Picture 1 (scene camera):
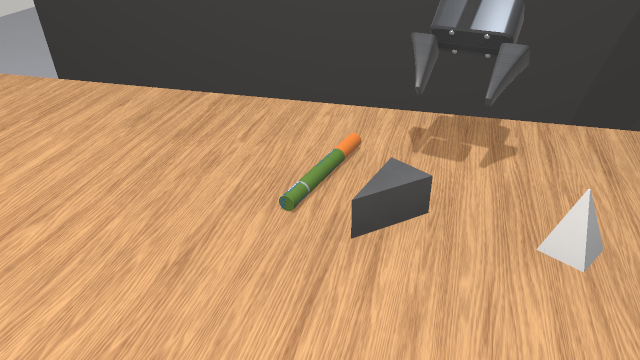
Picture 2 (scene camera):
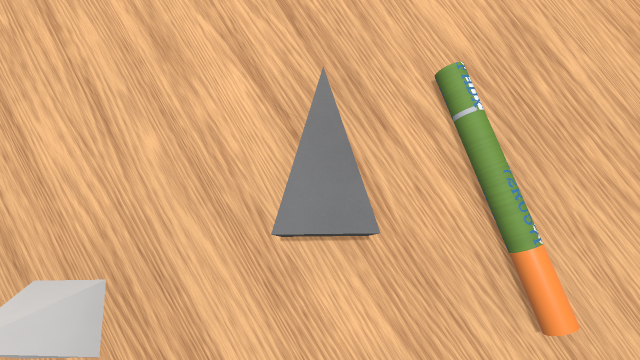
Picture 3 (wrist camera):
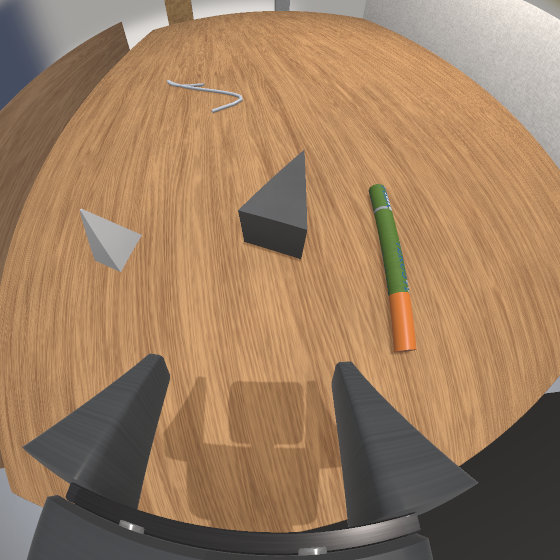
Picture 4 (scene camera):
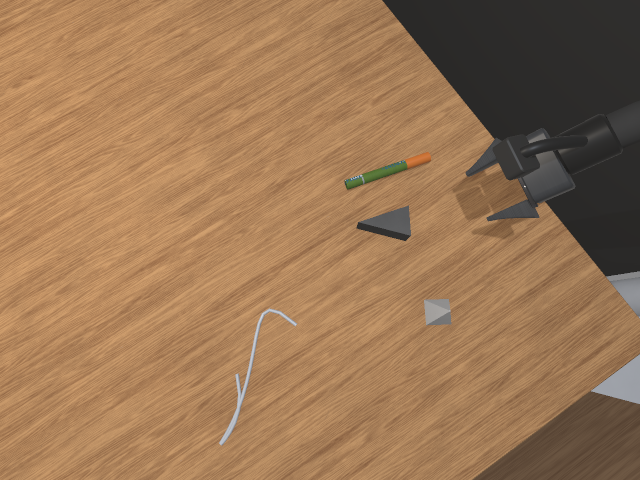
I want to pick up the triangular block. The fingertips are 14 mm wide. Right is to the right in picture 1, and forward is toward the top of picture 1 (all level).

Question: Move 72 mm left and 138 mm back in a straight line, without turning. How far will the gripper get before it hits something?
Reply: All the way
